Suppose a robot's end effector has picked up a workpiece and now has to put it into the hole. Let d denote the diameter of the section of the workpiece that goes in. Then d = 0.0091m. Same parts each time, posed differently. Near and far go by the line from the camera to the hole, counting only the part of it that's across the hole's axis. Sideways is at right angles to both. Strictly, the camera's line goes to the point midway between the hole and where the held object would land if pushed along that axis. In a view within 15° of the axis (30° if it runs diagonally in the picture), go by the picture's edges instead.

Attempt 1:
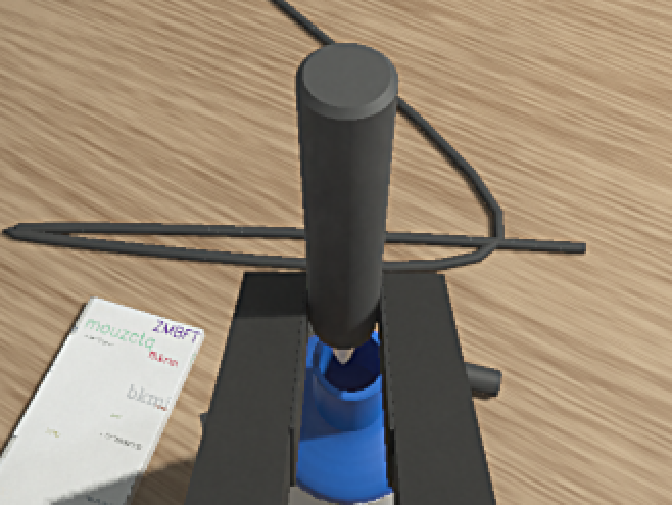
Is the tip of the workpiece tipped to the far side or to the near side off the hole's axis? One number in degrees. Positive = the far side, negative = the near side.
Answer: 0
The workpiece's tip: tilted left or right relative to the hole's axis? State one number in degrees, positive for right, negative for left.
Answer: 0
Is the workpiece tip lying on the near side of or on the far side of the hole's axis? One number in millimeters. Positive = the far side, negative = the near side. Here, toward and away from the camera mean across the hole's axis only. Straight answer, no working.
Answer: -0.4
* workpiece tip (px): (343, 358)
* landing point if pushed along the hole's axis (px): (343, 361)

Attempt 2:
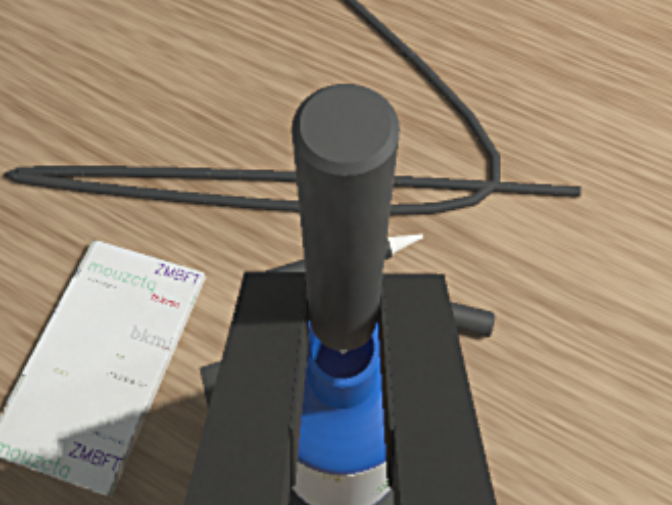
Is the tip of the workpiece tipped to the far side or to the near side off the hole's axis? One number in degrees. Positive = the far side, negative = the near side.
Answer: 0
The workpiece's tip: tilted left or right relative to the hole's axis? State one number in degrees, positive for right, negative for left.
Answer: 0
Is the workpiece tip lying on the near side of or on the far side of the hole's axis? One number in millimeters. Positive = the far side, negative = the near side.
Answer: -1.0
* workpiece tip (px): (343, 348)
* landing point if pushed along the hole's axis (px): (343, 351)

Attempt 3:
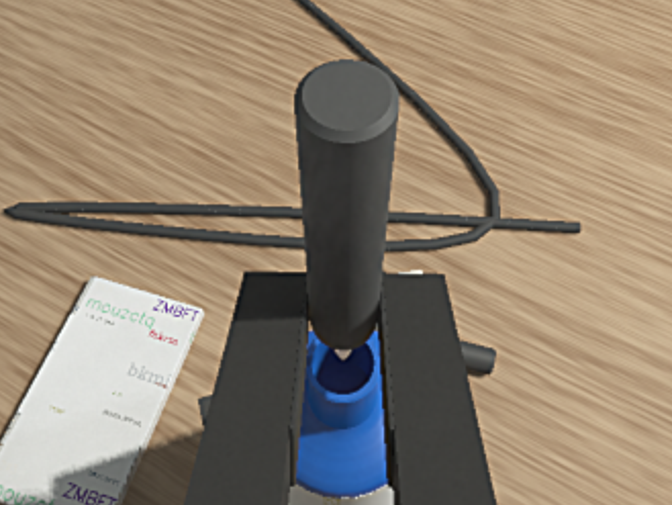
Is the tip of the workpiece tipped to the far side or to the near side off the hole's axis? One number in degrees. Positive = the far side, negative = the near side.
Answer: 0
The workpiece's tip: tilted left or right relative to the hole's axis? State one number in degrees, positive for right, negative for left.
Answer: 0
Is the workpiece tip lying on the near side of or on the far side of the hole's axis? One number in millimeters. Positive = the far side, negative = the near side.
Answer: 0.0
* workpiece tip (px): (343, 354)
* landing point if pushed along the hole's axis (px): (343, 362)

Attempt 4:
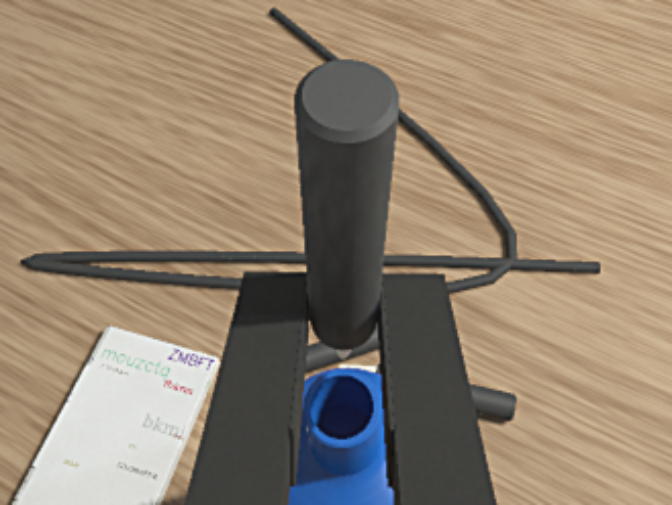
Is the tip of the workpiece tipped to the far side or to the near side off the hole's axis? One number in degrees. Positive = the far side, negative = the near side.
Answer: 4
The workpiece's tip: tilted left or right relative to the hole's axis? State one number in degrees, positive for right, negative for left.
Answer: -2
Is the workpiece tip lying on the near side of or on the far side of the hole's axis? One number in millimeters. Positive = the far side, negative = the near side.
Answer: 7.1
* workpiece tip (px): (343, 354)
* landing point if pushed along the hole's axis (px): (344, 371)

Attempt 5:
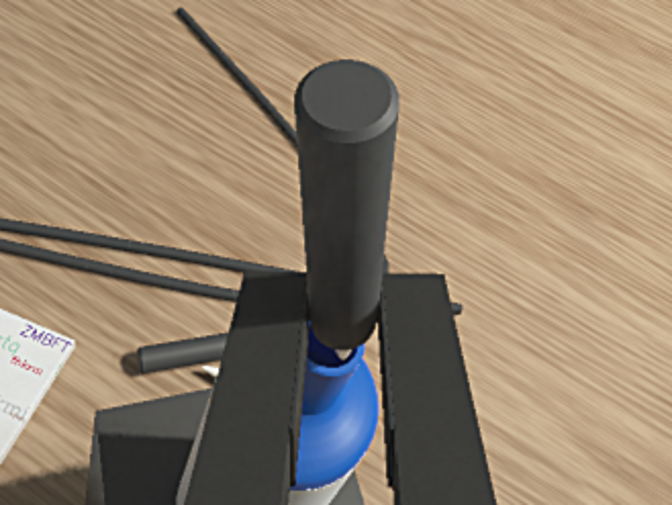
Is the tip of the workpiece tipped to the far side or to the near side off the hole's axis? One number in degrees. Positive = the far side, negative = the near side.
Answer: 14
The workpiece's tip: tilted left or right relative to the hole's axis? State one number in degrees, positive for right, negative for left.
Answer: 10
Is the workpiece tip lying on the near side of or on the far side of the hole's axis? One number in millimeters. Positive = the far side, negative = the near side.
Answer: -3.3
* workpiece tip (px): (343, 354)
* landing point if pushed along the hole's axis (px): (339, 361)

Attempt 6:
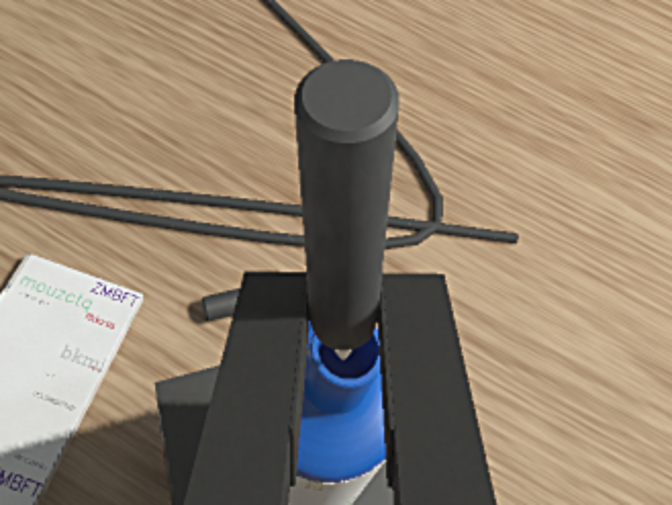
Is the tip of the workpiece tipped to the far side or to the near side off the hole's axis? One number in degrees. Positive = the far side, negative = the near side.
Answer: 3
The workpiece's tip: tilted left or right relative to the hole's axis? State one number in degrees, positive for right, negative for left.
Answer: 8
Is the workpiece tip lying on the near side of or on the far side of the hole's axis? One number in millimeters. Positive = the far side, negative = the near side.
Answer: -3.9
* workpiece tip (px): (343, 354)
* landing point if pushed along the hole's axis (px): (339, 363)
